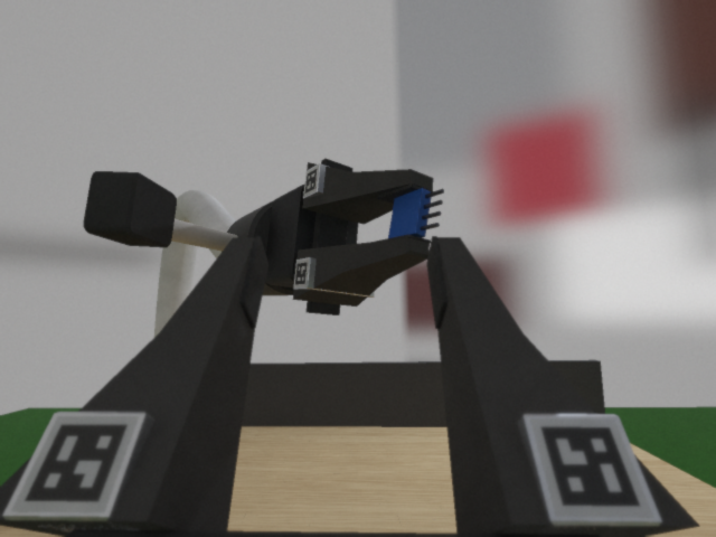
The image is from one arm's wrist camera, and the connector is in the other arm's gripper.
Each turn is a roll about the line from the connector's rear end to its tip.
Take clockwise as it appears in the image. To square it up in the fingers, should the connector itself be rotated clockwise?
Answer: No

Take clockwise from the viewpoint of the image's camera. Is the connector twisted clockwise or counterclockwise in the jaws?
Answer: Clockwise
